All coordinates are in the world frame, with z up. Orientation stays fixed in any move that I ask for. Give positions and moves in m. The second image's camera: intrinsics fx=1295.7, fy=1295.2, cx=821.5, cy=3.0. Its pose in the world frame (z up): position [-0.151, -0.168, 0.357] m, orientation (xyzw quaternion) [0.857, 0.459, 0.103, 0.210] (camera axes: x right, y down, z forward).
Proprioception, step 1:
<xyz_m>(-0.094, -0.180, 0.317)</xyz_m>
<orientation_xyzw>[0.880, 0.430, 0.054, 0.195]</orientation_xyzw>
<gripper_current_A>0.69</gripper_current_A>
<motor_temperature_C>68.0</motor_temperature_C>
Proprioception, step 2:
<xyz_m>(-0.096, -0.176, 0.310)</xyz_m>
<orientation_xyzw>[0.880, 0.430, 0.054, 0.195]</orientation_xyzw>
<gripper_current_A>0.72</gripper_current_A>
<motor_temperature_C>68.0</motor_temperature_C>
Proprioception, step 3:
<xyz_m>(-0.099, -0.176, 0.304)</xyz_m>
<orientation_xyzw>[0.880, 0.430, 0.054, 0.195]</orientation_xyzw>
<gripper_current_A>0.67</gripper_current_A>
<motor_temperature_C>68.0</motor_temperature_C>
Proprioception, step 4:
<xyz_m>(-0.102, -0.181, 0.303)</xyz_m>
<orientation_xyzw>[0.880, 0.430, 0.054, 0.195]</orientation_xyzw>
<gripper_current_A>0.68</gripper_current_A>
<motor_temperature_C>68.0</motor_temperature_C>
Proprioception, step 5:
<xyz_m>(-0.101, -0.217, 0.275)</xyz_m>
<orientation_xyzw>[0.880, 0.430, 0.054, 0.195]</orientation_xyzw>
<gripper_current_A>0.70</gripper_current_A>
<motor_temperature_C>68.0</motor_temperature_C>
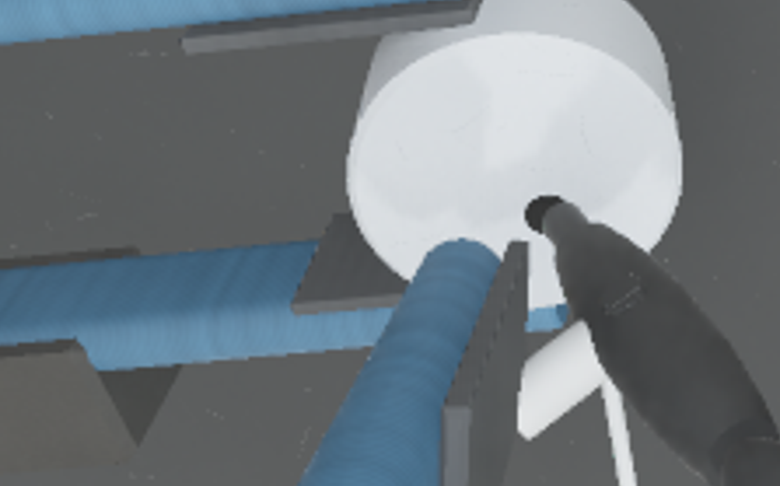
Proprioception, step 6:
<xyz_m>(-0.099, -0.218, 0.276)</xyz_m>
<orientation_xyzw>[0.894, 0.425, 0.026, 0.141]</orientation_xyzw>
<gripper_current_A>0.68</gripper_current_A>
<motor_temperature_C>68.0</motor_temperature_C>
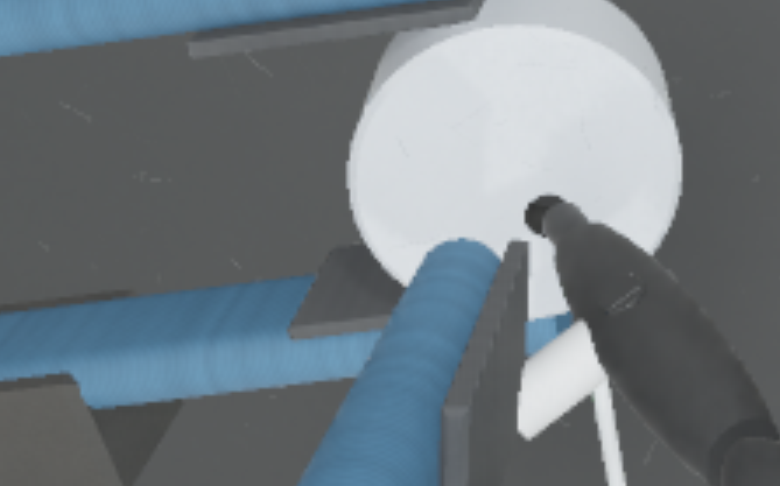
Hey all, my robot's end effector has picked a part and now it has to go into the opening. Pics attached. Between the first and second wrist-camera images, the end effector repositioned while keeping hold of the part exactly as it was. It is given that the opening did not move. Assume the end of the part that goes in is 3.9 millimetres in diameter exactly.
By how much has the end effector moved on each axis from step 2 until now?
(-0.003, -0.042, -0.034)

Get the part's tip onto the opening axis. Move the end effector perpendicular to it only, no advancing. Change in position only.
(-0.001, -0.001, 0.000)
